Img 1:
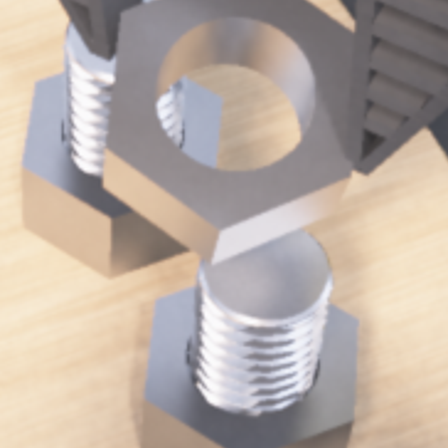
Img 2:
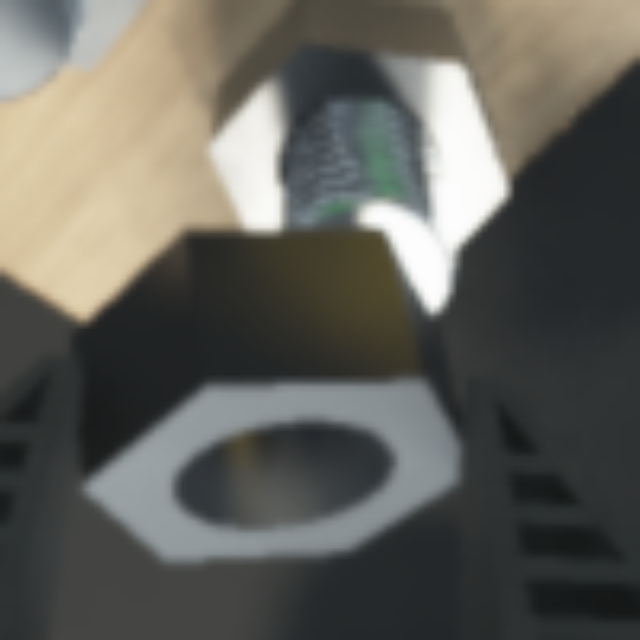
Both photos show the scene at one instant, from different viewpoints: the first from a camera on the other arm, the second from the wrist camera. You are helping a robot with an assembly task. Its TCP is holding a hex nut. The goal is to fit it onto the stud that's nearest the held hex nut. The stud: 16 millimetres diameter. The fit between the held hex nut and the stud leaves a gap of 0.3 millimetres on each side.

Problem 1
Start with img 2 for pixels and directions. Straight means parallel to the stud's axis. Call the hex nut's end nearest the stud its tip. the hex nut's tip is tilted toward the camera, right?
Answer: yes

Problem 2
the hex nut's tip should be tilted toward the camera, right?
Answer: no

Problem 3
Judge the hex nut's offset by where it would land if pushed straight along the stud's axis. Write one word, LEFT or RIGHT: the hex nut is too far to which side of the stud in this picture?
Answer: LEFT

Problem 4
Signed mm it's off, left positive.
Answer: 8.5 mm

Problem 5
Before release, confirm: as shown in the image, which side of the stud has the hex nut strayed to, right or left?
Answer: Left

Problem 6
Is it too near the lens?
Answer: Yes

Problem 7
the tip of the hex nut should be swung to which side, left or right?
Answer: right

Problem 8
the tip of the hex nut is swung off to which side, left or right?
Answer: left
